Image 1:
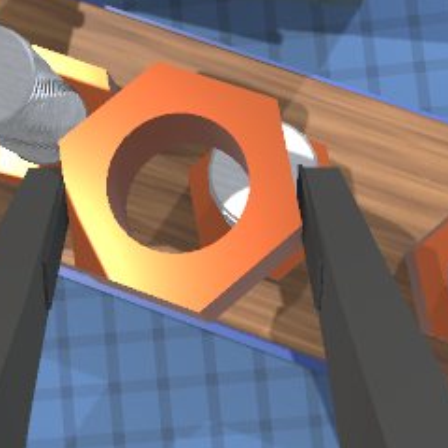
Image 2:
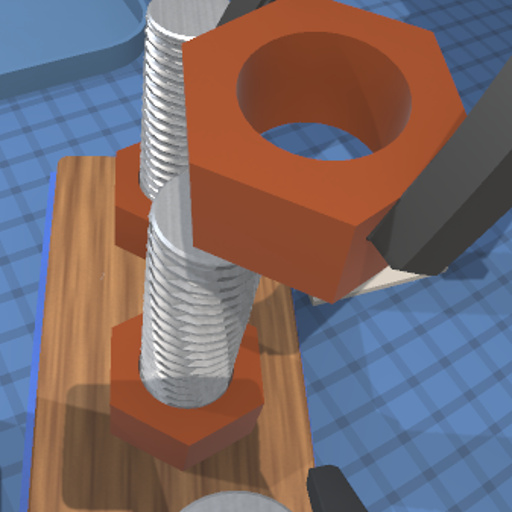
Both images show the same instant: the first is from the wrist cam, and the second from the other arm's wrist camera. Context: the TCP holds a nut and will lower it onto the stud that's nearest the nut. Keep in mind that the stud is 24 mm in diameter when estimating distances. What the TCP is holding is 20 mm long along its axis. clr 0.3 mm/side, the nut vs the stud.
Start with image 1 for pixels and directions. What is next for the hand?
Swing the nut's back end 2 degrees to the right and 7 degrees toward the bottom of the picture, pivoting on its lower end. Shift the nut 13.8 mm to the right and 8.7 mm toward the top of the picture. Then slide it straight on.

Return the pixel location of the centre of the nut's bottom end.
x=190, y=206

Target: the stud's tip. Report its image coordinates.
x=263, y=172

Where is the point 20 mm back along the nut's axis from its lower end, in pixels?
x=177, y=182

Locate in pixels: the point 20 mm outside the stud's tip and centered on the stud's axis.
x=263, y=160

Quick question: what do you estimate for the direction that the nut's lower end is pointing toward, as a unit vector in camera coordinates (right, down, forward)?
[0.11, 0.28, 0.95]

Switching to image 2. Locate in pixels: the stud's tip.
x=212, y=212

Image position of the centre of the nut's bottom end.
x=310, y=180

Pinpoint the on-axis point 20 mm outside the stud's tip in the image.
x=224, y=136

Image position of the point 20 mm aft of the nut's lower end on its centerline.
x=324, y=92

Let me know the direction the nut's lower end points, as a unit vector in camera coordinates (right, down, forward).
[0.09, 0.65, 0.75]

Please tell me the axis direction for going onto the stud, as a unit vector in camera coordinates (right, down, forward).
[-0.02, 0.71, 0.70]

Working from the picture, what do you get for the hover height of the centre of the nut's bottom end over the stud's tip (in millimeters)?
20.4 mm

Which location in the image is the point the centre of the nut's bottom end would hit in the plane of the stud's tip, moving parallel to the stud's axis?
x=287, y=255

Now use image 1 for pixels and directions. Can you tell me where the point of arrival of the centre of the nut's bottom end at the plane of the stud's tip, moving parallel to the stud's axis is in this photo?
x=197, y=214
